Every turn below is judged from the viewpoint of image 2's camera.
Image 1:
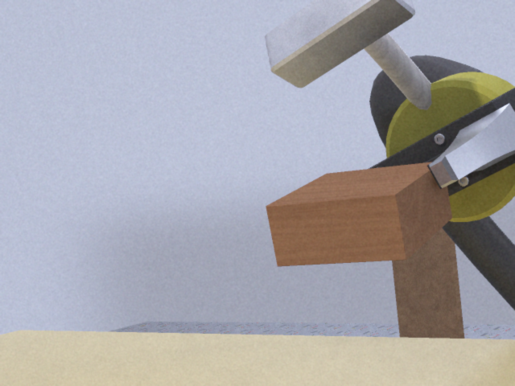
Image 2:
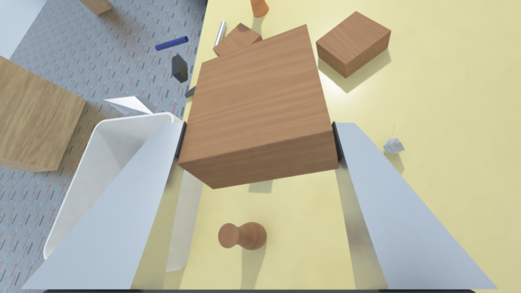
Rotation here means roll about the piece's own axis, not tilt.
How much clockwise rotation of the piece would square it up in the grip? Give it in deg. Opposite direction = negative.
21
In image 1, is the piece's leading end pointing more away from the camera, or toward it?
toward
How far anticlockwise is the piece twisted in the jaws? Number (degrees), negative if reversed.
21
